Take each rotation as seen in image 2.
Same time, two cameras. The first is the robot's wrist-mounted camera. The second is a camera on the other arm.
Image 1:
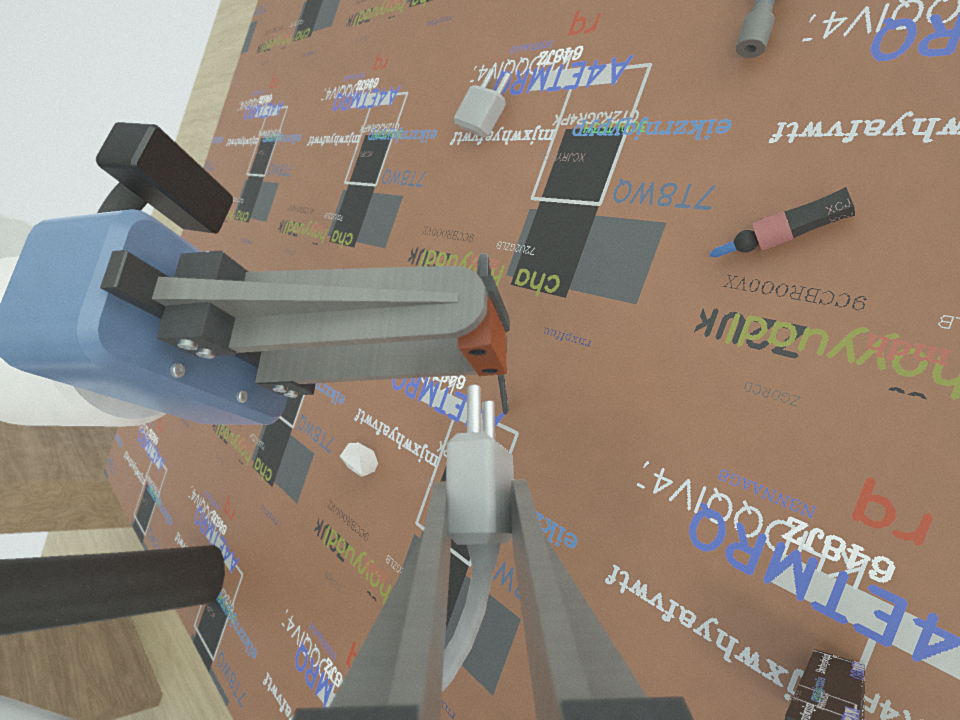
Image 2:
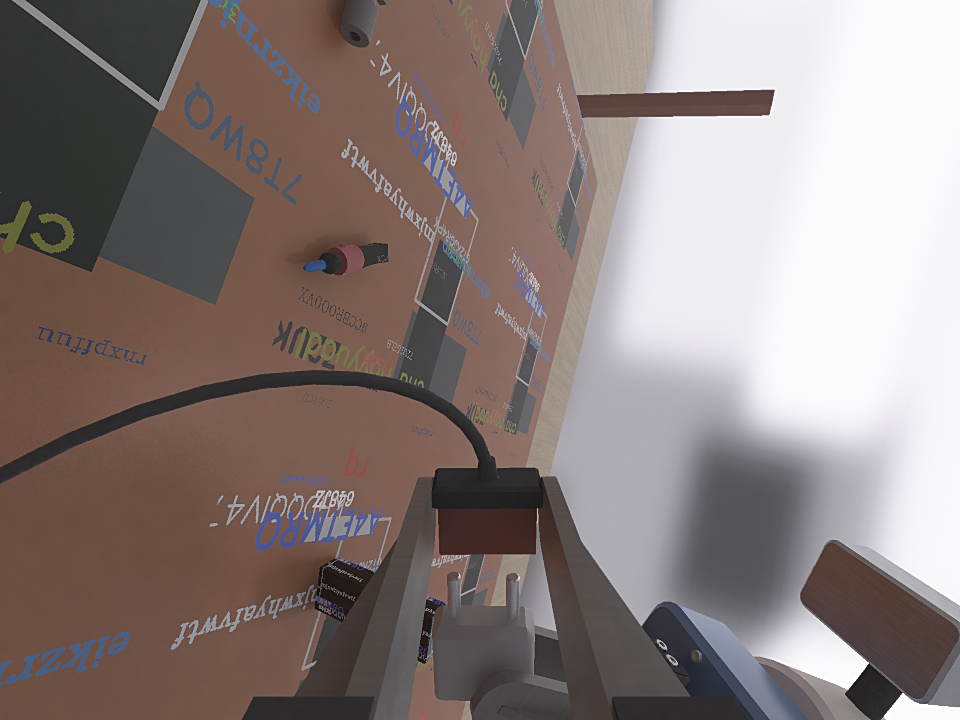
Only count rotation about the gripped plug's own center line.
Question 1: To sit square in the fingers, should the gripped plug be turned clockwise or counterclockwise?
Counterclockwise
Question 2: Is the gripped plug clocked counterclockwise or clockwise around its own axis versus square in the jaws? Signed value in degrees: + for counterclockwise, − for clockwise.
-15
